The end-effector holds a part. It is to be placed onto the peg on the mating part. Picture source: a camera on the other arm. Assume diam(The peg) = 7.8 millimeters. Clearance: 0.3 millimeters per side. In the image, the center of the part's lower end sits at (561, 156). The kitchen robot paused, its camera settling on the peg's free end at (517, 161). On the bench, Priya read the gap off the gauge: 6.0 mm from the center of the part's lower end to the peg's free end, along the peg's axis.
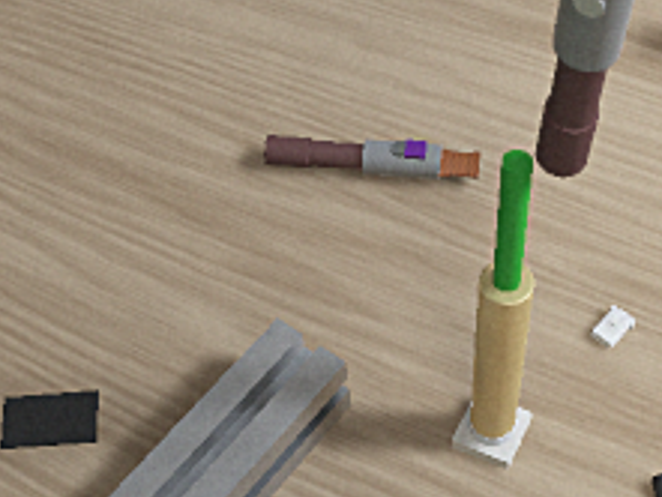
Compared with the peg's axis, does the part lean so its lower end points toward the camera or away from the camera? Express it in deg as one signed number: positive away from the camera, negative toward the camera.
7

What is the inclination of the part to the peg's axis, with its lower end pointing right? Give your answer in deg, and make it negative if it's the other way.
-3

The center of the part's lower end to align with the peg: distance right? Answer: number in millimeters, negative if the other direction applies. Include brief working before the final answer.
Lower end at (561, 156), peg at (517, 161)
Gap along the axis ≈ 6.0 mm
Pushed straight on, it lands at (559, 172)
Its miss has a component of 42.5 px right
Scale that way ≈ 4.12 px/mm
Offset = 42.5 / 4.12 = 10.3 mm
Answer: -10.3

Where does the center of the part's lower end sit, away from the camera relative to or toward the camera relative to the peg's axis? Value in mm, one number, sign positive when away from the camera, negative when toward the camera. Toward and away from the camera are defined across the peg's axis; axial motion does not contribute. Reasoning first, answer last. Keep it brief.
Lower end at (561, 156), peg at (517, 161)
Gap along the axis ≈ 6.0 mm
Pushed straight on, it lands at (559, 172)
Its miss has a component of 6.3 px toward the camera
Scale that way ≈ 3.11 px/mm
Offset = 6.3 / 3.11 = 2.0 mm
Answer: -2.0

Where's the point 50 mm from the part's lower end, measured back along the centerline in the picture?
(593, 15)

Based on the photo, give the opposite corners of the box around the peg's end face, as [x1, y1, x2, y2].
[501, 149, 533, 173]

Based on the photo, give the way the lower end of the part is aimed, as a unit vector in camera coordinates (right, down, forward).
[-0.02, 0.54, 0.84]
